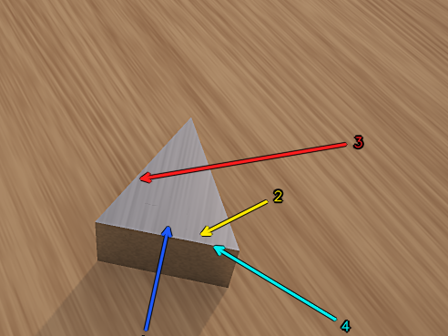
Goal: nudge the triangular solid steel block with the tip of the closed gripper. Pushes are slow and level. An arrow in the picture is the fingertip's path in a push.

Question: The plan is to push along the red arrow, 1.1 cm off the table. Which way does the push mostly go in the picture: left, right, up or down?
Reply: left

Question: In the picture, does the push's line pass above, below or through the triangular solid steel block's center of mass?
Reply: Above it

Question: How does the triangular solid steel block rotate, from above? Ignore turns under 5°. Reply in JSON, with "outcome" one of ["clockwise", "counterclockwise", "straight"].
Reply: {"outcome": "counterclockwise"}
